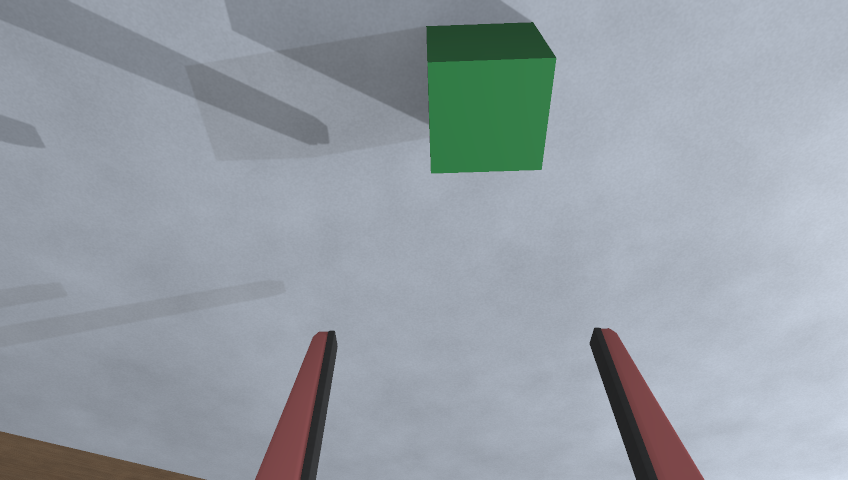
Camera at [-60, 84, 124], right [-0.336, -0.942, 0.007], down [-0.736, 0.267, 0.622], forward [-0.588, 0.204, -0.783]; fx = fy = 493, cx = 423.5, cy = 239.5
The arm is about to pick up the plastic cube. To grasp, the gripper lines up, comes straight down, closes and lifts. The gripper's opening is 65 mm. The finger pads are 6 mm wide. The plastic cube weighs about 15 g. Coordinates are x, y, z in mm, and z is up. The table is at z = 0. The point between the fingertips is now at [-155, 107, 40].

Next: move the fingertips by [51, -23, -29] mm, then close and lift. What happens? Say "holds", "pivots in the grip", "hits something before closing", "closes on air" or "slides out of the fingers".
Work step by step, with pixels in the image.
Open fingertips: [343, 79] and [625, 76]
Their height above the table: 12 mm
Way in: clear.
The fingers overlap it by 14 mm from their tips.
Width at the pads: 25 mm
Once gripped, the pads press on it head-on.
Weight: about 15 g
Center of mass: [482, 96], 4 mm horizontally from the middle of where it's gripped
The pads can hold that.
Answer: holds

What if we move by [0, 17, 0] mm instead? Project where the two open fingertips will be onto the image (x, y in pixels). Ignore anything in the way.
[276, 352] and [524, 350]

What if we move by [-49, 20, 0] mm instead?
[349, 446] and [550, 444]

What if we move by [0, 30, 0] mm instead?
[235, 363] and [478, 360]

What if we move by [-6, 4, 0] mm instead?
[332, 356] and [577, 353]

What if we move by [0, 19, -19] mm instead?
[287, 301] and [508, 299]

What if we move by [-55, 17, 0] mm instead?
[362, 453] and [560, 451]

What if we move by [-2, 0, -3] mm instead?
[341, 332] and [588, 329]
